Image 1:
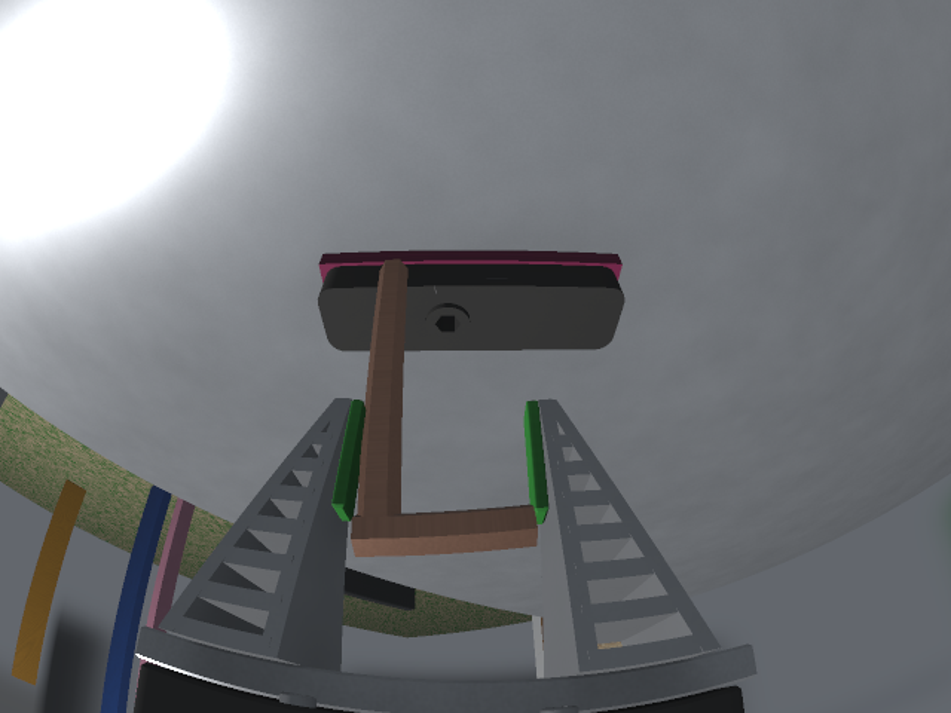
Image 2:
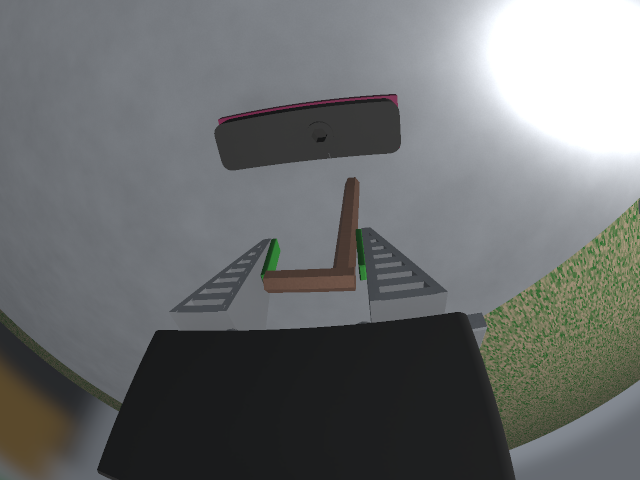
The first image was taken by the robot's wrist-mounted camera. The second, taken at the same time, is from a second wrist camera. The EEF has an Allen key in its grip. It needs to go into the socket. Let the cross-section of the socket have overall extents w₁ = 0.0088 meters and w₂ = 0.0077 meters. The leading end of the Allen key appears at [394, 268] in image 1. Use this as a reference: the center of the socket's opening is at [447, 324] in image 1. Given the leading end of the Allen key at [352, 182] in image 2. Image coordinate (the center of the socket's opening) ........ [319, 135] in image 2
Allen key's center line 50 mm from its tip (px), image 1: [383, 407]
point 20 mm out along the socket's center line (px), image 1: [447, 367]
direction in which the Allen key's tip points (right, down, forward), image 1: [-0.08, -0.72, 0.68]
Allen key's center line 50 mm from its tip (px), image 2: [347, 232]
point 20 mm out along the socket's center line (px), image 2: [315, 146]
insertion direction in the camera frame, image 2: [0.08, -0.57, 0.82]
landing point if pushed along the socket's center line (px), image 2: [352, 178]
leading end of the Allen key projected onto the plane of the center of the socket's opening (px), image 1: [396, 257]

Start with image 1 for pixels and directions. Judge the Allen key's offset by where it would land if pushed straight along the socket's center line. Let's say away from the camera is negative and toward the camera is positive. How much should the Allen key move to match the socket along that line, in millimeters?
-26 mm

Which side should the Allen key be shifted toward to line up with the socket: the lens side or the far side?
the far side

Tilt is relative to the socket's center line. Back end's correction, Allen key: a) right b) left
b

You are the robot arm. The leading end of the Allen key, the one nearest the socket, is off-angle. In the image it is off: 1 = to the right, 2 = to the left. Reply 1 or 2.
2

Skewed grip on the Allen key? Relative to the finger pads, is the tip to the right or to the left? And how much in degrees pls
left, 5 degrees

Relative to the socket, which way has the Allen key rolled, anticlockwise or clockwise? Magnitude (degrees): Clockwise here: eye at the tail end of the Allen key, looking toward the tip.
anticlockwise, 1 degree

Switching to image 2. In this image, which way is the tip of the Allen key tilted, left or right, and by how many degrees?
Right, 3 degrees
